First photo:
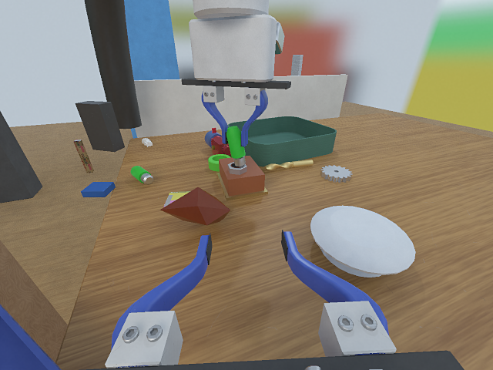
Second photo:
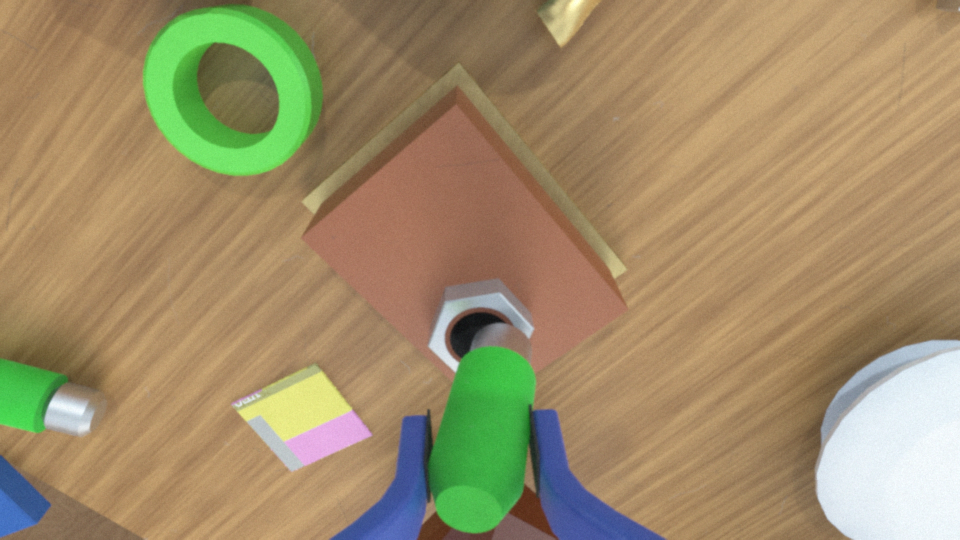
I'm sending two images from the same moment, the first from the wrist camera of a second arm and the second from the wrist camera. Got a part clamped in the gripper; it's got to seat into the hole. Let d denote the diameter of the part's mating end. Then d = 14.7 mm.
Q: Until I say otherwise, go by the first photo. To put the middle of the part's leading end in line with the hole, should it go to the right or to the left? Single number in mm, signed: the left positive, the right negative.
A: 4.6
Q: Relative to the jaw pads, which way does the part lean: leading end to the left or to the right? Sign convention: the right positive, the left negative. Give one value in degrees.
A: 10.5
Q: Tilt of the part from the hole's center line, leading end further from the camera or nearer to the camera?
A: nearer
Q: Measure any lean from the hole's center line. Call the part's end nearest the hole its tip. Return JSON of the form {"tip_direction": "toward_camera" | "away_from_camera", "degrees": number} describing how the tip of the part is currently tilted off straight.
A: {"tip_direction": "toward_camera", "degrees": 1.9}
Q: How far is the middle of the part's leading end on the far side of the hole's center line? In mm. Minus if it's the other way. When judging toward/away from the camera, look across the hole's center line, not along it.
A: -3.2
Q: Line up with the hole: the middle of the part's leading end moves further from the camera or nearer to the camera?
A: further
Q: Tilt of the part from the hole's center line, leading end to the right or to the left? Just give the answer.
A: right
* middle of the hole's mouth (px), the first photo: [237, 165]
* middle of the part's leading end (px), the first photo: [240, 165]
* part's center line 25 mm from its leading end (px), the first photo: [236, 147]
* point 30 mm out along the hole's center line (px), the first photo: [236, 143]
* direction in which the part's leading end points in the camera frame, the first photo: [0.19, 0.86, 0.47]
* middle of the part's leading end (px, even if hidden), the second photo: [503, 343]
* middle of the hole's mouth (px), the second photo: [480, 338]
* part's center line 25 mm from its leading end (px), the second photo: [488, 411]
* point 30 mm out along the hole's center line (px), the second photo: [484, 417]
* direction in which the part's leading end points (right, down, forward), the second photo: [0.15, -0.48, 0.86]
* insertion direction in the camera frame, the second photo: [-0.02, -0.44, 0.90]
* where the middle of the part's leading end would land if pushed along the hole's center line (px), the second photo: [502, 341]
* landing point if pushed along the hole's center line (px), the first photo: [240, 166]
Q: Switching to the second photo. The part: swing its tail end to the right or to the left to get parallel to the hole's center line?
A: right
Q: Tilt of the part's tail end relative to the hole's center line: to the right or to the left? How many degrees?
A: 10.3° left
